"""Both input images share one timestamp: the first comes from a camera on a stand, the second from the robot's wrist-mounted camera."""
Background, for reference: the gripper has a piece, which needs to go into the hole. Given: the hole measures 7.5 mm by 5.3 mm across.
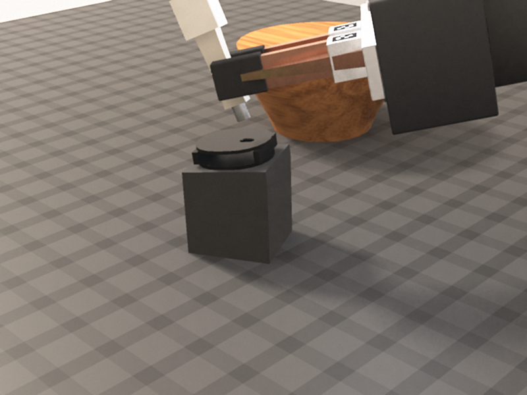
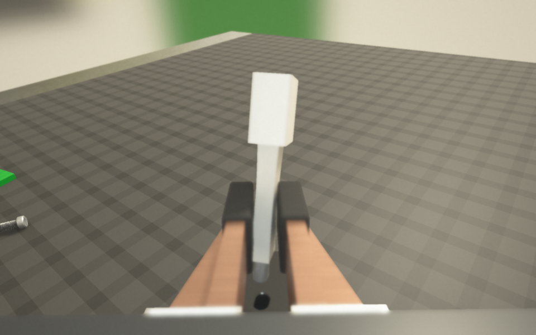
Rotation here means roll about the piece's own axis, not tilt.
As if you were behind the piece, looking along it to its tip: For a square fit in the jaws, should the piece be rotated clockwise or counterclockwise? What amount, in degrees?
Counterclockwise, 11°
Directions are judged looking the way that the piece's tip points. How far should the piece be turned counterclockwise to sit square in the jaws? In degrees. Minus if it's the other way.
11
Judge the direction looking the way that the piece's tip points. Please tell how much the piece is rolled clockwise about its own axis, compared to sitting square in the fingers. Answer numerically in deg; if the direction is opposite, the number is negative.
11
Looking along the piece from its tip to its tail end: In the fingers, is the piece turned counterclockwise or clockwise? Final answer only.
Counterclockwise
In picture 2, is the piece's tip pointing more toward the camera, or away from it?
Away
